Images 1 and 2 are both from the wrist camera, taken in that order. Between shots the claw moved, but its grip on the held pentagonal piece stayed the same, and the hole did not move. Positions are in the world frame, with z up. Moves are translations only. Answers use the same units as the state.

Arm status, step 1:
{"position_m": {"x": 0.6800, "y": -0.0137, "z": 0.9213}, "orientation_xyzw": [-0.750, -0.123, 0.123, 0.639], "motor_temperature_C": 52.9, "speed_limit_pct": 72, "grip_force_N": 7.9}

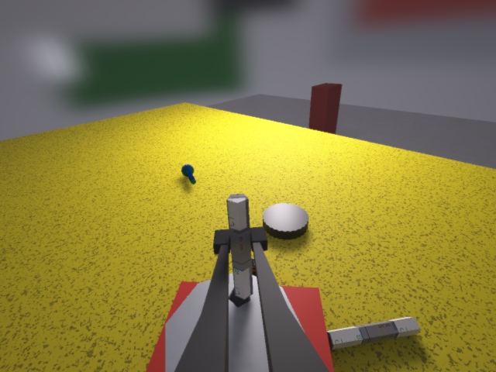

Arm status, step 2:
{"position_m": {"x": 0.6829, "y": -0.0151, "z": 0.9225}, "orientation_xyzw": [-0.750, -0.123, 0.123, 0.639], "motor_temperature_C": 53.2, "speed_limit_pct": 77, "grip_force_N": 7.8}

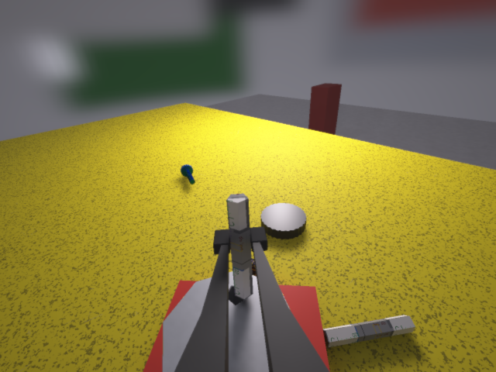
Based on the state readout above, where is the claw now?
{"x": 0.6829, "y": -0.0151, "z": 0.9225}
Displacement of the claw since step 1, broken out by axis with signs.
{"x": 0.0029, "y": -0.0014, "z": 0.0012}
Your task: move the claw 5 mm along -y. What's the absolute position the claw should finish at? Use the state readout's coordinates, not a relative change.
{"x": 0.6829, "y": -0.0201, "z": 0.9225}
